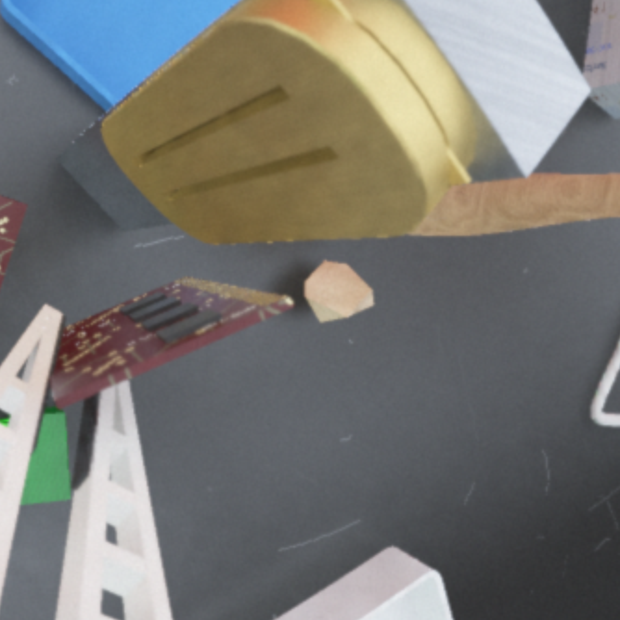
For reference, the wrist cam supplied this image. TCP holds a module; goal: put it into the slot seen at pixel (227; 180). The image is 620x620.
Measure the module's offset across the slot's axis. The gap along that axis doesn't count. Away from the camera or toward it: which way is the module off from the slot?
away
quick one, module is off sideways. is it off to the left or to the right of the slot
to the right
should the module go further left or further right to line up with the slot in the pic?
further left
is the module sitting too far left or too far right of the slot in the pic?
too far right
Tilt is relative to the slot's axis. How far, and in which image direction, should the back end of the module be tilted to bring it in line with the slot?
22° to the right
